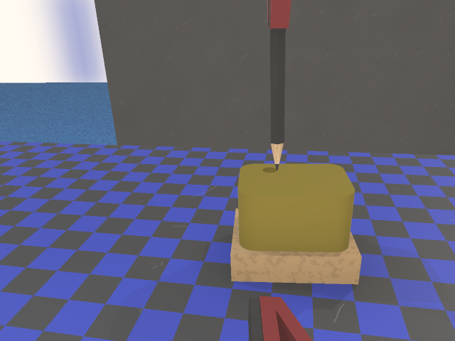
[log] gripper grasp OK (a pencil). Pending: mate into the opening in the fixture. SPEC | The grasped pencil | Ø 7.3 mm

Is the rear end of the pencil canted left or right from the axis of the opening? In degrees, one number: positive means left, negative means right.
+1

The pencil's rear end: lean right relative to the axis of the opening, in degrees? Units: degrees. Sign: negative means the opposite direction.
-1

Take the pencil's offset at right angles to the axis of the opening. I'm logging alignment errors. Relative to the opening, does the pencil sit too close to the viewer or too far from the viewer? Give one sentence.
It sits too close to the viewer.

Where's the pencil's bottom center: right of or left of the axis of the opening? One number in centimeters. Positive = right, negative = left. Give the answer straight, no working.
+0.38

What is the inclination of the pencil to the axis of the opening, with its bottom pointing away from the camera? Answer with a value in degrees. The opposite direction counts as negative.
0

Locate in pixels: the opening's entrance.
(269, 170)

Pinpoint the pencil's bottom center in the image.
(277, 170)

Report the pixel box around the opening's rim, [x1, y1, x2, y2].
[262, 167, 276, 172]

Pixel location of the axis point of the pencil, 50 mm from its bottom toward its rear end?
(277, 64)

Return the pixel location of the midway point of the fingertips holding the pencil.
(277, 27)

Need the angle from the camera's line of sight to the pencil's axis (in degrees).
67°

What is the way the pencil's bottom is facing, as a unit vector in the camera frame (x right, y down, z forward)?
[0.05, 0.92, 0.40]

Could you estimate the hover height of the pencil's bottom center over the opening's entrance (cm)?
1.21 cm

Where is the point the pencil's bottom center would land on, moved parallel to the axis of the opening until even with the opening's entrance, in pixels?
(276, 192)

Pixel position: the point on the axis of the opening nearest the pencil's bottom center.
(269, 150)

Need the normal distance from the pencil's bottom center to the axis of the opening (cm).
2.91 cm
